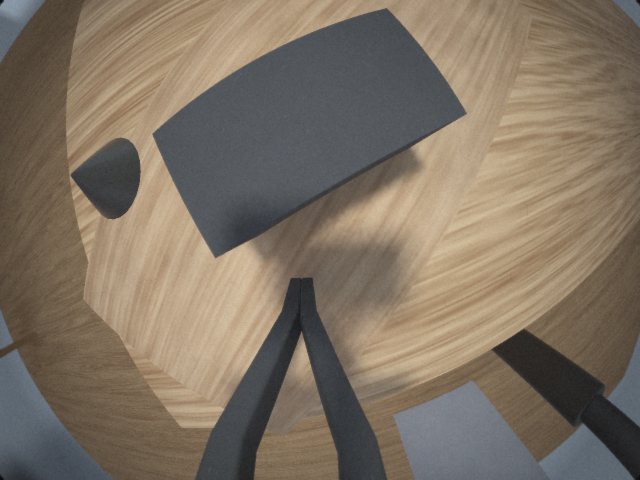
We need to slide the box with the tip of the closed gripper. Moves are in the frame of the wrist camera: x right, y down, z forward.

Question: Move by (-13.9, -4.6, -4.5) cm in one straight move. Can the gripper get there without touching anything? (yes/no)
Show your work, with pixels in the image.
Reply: Path of the gripper's tip: (302, 290) to (60, 205)
Height above the table: 0.8 cm to 4.5 cm
Nothing is in the way.
Answer: yes
